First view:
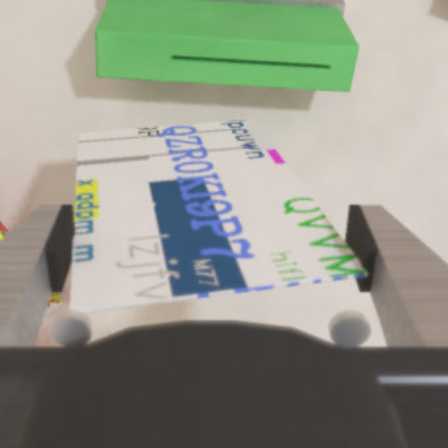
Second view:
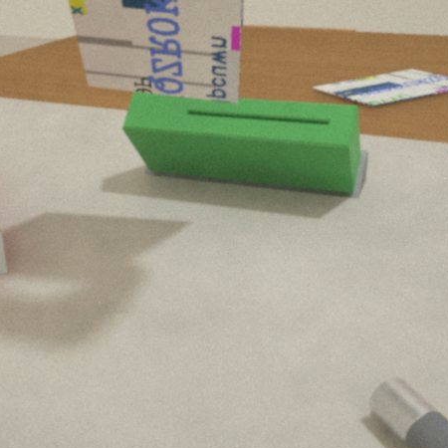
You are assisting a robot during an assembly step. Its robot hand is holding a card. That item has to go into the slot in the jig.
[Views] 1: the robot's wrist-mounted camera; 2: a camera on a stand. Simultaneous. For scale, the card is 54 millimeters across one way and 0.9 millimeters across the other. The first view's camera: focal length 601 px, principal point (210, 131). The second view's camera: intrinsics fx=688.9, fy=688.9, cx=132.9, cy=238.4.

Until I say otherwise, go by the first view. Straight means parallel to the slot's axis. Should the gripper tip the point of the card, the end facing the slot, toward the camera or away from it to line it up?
Toward the camera
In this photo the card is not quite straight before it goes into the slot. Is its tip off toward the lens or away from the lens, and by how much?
Away from the lens, 10°
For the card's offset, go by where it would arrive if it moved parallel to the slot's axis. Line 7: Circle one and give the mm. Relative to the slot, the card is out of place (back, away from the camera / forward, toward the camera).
Back, away from the camera, 8 mm
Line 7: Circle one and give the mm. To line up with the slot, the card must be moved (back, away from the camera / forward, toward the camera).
Forward, toward the camera, 8 mm
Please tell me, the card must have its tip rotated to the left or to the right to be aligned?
To the right.
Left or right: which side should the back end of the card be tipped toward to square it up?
Left
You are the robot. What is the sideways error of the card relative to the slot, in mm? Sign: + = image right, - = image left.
-27 mm
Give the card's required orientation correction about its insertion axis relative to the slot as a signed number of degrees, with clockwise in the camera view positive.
4°
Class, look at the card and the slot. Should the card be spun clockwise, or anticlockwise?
clockwise
